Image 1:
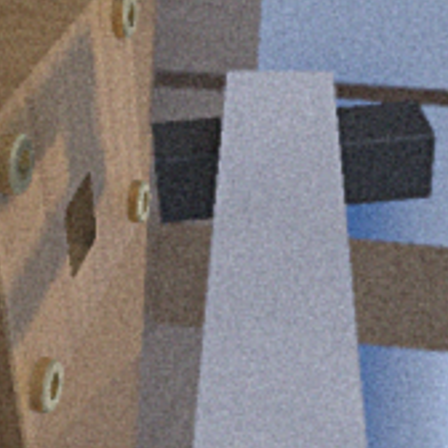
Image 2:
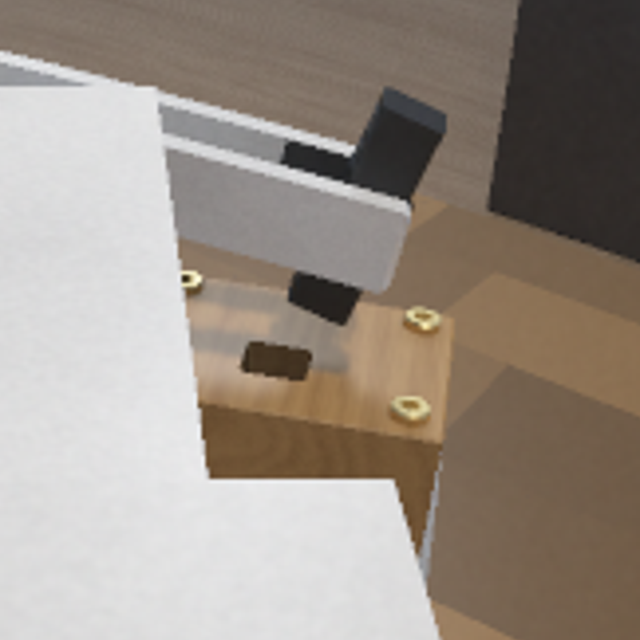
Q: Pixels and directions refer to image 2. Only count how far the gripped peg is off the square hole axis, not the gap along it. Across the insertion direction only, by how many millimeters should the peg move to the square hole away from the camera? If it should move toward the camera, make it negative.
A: -5.1 mm

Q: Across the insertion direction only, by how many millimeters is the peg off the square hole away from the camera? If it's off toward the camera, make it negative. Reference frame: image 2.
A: +5.1 mm

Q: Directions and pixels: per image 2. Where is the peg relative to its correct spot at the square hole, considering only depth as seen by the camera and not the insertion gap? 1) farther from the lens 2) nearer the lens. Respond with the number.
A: 1

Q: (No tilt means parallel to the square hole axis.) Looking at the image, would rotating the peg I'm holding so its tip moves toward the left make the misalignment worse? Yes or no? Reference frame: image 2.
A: Yes

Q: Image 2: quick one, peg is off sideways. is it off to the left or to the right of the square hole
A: to the right

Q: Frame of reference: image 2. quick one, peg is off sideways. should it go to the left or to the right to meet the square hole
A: to the left

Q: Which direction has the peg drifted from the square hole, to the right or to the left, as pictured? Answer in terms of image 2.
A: It has drifted to the right.
